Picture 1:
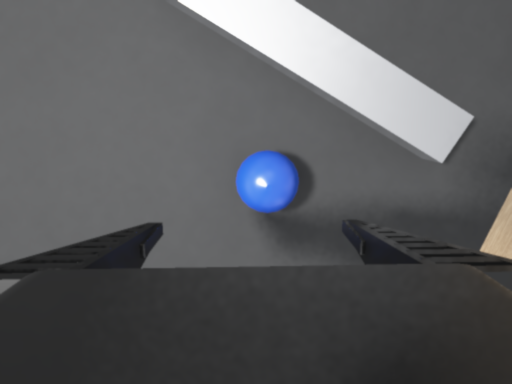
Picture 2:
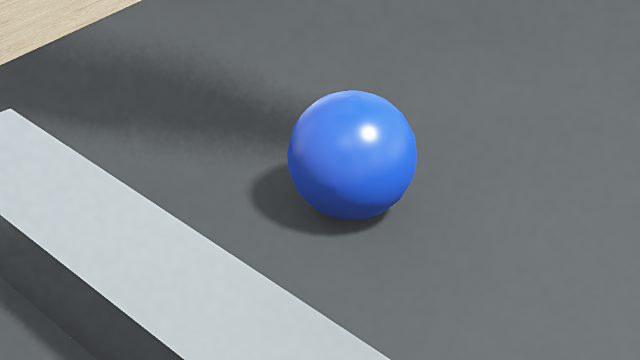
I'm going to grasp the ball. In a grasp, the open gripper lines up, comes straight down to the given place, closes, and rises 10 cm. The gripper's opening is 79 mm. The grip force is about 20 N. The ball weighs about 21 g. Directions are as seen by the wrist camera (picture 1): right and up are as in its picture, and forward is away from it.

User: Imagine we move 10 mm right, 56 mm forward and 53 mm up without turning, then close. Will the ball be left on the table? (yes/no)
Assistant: yes

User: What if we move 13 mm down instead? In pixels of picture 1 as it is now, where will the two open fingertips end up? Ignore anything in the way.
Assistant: (163, 257) and (341, 254)

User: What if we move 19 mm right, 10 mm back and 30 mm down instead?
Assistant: (202, 304) and (394, 301)
